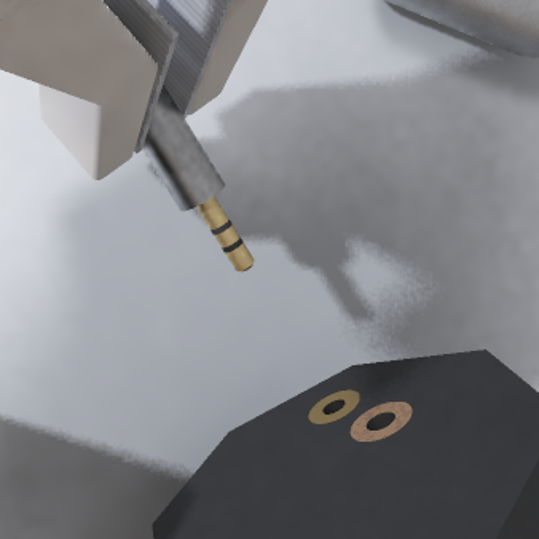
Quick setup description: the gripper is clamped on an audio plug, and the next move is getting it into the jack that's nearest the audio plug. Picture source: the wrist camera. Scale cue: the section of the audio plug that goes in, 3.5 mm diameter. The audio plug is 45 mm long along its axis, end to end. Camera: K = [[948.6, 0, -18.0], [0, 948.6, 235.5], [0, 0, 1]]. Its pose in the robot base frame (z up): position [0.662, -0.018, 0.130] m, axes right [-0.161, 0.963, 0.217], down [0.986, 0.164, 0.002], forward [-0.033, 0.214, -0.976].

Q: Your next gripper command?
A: It's lined up and straight, so slide it straight in.

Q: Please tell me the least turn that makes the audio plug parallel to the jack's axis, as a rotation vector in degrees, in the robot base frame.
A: [0, 0, 0]

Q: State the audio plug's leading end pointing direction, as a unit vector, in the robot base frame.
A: [0.72, 0.69, 0.00]

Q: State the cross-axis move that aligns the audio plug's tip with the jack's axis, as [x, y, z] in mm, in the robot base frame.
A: [0.0, 0.0, 0.2]
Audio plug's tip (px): (246, 267)
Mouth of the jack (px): (334, 407)
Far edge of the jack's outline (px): (331, 402)
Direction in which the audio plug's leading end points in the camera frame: [0.55, 0.83, 0.12]
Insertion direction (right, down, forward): [0.55, 0.83, 0.12]

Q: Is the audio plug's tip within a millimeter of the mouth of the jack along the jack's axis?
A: No
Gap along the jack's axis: 28 mm
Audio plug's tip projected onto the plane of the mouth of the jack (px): (333, 406)
